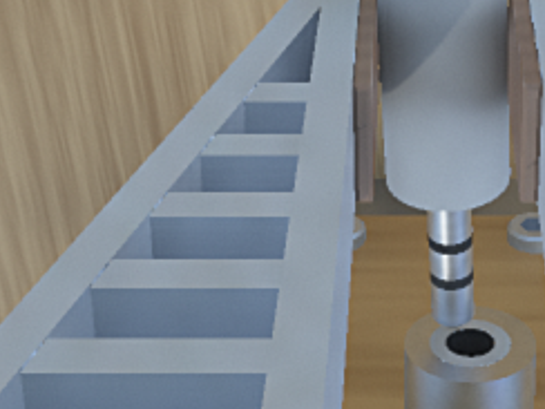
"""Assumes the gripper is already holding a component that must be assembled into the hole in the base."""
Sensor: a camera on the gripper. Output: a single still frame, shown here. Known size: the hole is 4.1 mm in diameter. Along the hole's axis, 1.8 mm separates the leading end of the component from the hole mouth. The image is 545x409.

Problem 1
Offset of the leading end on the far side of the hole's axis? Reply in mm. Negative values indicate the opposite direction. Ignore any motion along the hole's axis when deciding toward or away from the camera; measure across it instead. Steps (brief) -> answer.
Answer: Leading end at x=453, y=318, hole at x=470, y=342
Gap along the axis ≈ 1.8 mm
Pushed straight in, it lands at x=453, y=335
Its miss has a component of 6.7 px away from the camera
Scale that way ≈ 7.0 px/mm
Offset = 6.7 / 7.0 = 1.0 mm
=> 1.0
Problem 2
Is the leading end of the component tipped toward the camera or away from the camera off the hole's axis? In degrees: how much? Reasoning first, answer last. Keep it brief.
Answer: If it were straight, the component would be seen about 56° from end-on
It's seen about 52° from end-on
Its tail end leans 56 - 52 = 4° toward the camera, so its leading end points away from the camera
=> away, 4 degrees
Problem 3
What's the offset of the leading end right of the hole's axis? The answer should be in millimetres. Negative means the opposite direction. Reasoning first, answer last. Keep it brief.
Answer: Leading end at x=453, y=318, hole at x=470, y=342
Gap along the axis ≈ 1.8 mm
Pushed straight in, it lands at x=453, y=335
Its miss has a component of 17.3 px left
Scale that way ≈ 12.1 px/mm
Offset = 17.3 / 12.1 = 1.4 mm
=> -1.4
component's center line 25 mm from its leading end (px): x=443, y=53
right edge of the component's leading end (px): x=468, y=317
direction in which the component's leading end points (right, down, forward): [0.04, 0.87, 0.50]
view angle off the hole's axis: 55 degrees
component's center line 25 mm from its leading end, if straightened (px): x=456, y=41
